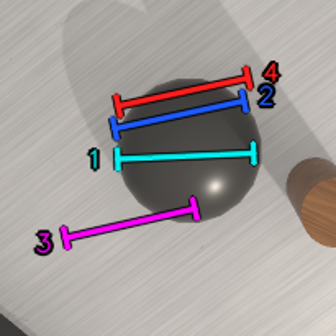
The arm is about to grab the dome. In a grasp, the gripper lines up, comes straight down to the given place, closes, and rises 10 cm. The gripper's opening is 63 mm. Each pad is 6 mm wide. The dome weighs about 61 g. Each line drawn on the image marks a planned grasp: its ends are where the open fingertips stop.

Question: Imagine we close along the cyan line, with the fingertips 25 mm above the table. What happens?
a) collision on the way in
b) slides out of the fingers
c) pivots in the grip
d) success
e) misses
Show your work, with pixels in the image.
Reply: Open fingertips: [117, 159] and [253, 153]
Way in: clear.
The fingers overlap it by 12 mm from their tips.
They meet a corner or a slope.
That's too steep for friction to hold.
Answer: b
